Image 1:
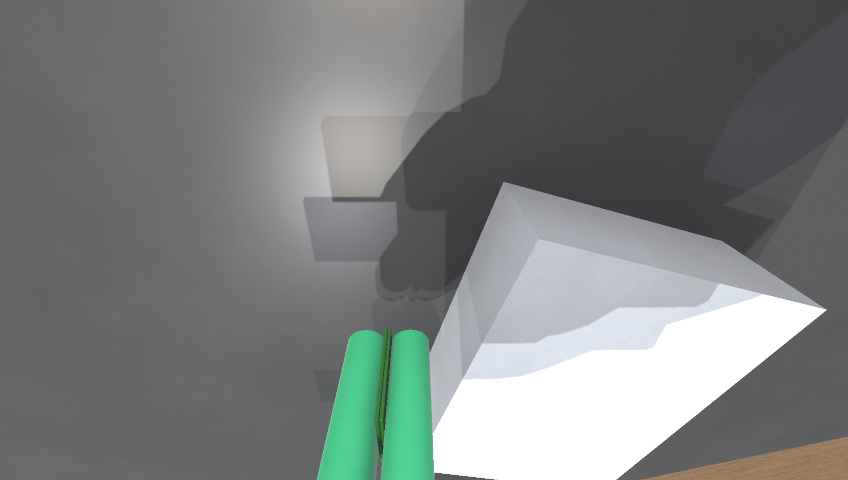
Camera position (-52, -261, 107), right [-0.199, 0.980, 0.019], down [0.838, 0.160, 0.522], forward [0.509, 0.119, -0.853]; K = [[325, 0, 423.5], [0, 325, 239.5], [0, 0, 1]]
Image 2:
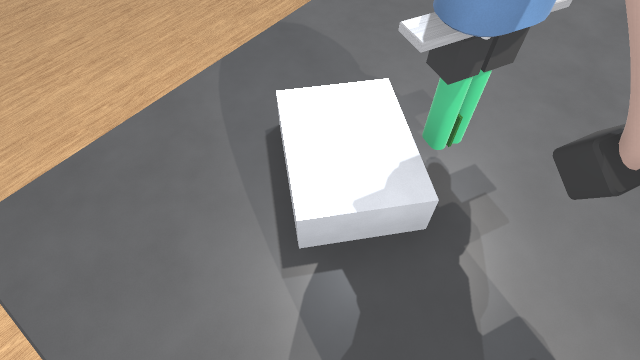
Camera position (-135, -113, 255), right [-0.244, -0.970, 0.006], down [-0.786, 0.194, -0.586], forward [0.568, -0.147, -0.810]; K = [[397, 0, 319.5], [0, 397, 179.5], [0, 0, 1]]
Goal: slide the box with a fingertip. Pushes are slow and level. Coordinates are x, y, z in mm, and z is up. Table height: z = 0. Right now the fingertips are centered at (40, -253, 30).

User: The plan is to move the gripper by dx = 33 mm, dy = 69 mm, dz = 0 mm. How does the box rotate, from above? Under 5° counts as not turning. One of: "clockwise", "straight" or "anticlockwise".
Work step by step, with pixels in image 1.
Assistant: The push goes from (389, 349) to (538, 421).
In image 1, it goes mostly right.
The center of mass is at (560, 361). Projected to the push's height, it's at (570, 384).
The push's line passes below the center of mass.
Pushing right, below the center of mass, turns it counterclockwise.
Answer: anticlockwise

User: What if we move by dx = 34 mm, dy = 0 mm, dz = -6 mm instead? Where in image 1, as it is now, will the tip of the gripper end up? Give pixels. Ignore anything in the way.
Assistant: (378, 392)

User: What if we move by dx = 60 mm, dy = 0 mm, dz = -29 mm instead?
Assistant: (376, 382)

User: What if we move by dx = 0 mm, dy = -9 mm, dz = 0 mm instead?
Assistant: (362, 346)

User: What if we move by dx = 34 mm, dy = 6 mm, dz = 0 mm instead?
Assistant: (392, 407)

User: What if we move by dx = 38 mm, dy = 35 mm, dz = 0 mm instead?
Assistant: (458, 420)

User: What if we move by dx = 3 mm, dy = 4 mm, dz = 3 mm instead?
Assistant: (398, 363)

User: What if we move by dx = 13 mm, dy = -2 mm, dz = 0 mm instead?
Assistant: (379, 372)

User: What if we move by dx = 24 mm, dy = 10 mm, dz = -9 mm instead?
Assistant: (405, 373)
